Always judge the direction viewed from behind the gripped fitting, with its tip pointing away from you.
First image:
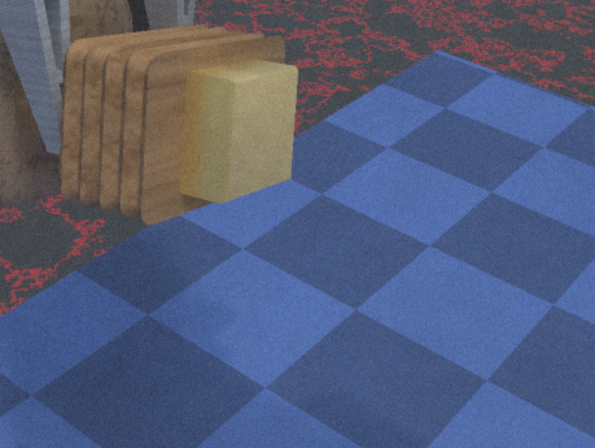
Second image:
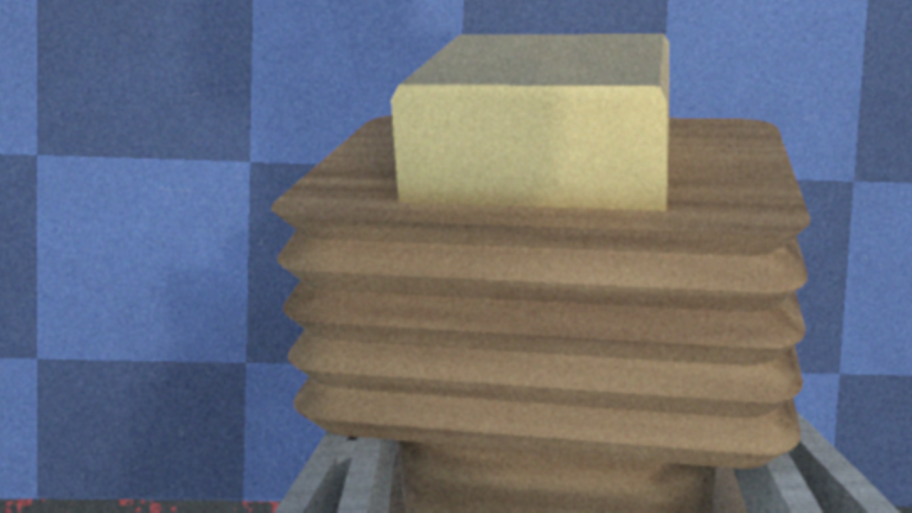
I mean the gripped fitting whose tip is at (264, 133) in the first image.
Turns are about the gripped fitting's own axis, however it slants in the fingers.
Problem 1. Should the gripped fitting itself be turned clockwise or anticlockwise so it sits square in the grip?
Clockwise
